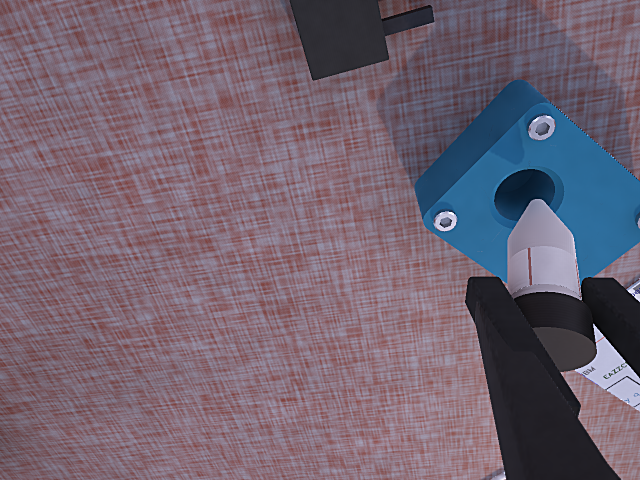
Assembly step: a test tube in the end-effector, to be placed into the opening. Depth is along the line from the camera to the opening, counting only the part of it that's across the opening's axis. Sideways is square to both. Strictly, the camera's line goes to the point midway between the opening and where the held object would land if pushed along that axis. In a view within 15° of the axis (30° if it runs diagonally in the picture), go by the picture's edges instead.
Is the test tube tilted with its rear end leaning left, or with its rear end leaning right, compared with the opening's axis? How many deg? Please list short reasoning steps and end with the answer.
Tip at [537, 204]
30 mm back along its center line: [543, 297]
If it were straight, that would be at [584, 274]
The difference has a component of 47.4 px left
At about 4.92 px/mm, that's 47.4 / 4.92 = 9.6 mm
Its rear end leans asin(9.6 / 30) = 19° that way, so its tip points right
=> 19 degrees left
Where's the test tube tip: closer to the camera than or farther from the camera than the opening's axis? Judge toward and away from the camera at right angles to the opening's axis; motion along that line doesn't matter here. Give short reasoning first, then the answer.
Tip at [537, 204], opening at [526, 198]
Gap along the axis ≈ 7.6 mm
Pushed straight in, it lands at [527, 190]
Its miss has a component of 6.5 px closer to the camera
Scale that way ≈ 3.02 px/mm
Offset = 6.5 / 3.02 = 2.2 mm
=> Closer
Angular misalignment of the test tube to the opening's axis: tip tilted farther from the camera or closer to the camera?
Closer
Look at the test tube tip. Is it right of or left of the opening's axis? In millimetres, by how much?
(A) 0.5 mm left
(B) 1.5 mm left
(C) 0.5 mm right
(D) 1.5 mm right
D
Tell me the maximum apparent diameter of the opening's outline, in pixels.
64
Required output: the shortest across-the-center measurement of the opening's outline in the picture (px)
49
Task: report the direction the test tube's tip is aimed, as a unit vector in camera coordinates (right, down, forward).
[0.22, -0.74, 0.63]
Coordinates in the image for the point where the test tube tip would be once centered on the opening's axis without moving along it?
[535, 212]
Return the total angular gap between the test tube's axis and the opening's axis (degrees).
19
